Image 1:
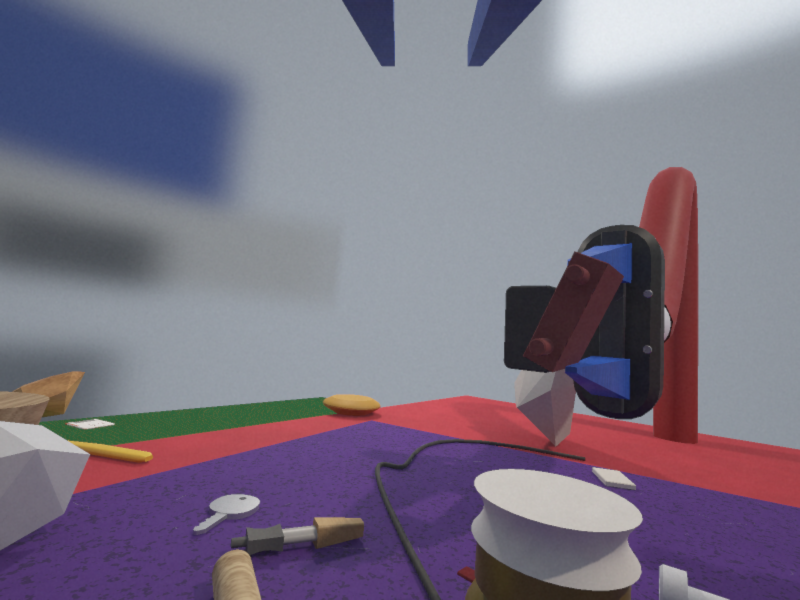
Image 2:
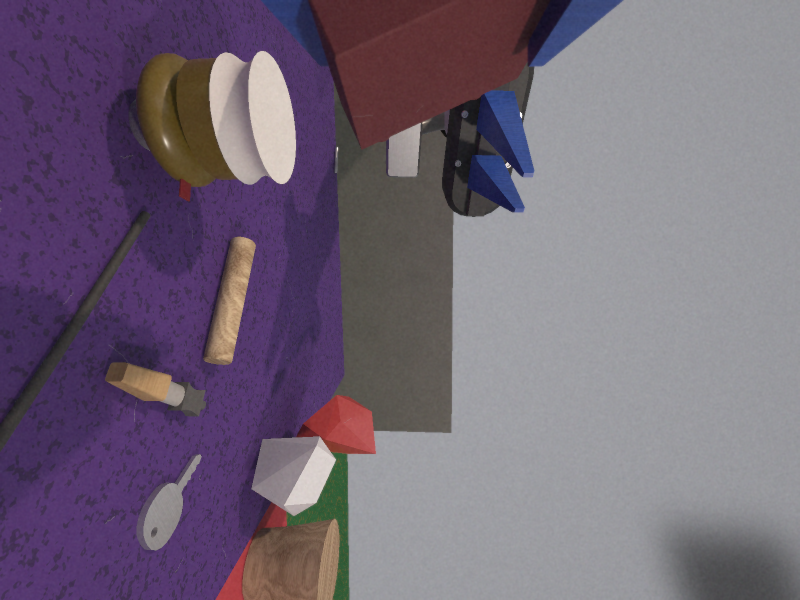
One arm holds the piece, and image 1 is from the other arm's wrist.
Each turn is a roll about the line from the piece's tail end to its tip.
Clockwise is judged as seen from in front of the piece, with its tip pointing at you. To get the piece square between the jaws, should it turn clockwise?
no
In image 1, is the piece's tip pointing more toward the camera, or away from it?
toward
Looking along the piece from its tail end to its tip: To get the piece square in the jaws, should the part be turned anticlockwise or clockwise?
clockwise
